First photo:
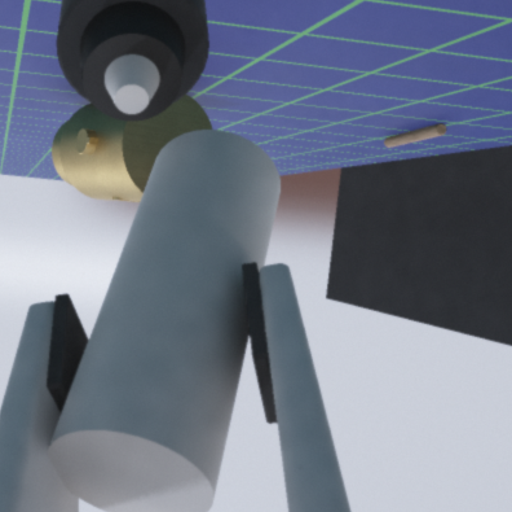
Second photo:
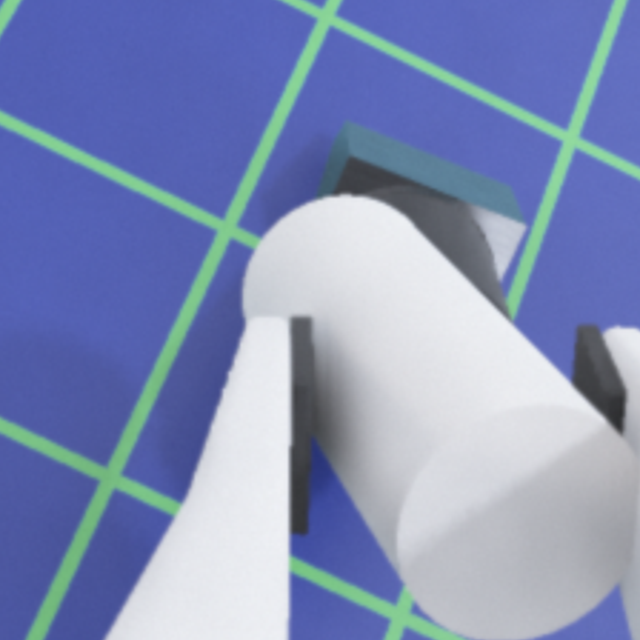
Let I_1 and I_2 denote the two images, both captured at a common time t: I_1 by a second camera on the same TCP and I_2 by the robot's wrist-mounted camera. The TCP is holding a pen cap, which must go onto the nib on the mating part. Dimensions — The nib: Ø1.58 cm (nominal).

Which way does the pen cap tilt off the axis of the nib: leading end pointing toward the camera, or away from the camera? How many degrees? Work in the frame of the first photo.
toward, 1.4 deg
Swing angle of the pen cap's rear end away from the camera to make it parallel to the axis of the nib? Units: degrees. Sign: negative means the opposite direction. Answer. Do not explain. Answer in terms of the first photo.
-1.4
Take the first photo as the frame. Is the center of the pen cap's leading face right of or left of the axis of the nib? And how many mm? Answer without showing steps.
right, 12 mm
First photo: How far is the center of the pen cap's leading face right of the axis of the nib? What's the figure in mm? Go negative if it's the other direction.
+12
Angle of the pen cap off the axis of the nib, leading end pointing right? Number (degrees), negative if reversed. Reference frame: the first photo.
+14.2
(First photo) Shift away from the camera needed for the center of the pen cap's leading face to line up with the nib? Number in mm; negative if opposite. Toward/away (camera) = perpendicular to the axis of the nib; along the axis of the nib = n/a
-13
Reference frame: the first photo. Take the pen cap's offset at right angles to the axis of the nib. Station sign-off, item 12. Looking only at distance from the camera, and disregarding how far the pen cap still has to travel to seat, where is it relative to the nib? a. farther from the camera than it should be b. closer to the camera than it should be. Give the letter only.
a
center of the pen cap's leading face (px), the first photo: (216, 181)
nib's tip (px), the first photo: (131, 99)
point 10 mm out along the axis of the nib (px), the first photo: (130, 142)
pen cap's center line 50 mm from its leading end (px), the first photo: (129, 477)
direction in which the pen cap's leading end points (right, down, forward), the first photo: [0.27, -0.74, 0.62]
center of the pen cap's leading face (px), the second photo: (337, 289)
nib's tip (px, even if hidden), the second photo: (423, 420)
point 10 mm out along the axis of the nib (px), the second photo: (429, 460)
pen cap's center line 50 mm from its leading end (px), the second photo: (522, 523)
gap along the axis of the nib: 3 mm
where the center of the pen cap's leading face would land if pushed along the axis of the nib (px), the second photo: (336, 279)
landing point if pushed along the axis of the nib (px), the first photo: (215, 168)
